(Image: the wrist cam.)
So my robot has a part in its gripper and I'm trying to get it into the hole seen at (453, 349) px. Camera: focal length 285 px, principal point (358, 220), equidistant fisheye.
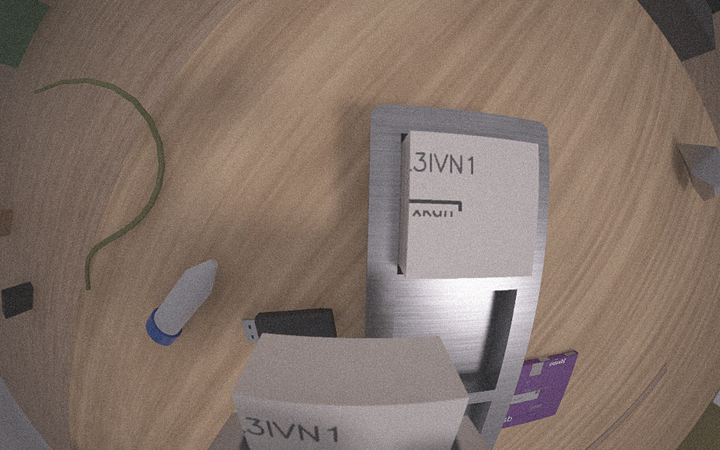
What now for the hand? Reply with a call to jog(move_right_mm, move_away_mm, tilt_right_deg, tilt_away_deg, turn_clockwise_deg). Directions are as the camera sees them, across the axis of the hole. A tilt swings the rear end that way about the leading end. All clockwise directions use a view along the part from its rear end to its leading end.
jog(39.8, 11.5, -1, -6, 0)
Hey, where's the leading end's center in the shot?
(350, 400)
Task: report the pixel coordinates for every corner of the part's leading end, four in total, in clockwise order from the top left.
(262, 332), (439, 335), (417, 440), (282, 438)
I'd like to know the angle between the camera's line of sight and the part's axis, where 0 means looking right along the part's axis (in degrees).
46.2°
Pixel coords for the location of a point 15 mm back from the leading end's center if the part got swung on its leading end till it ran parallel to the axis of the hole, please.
(347, 433)
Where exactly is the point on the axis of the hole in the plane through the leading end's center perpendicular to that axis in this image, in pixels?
(477, 394)
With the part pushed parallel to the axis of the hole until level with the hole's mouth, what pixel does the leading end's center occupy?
(354, 350)
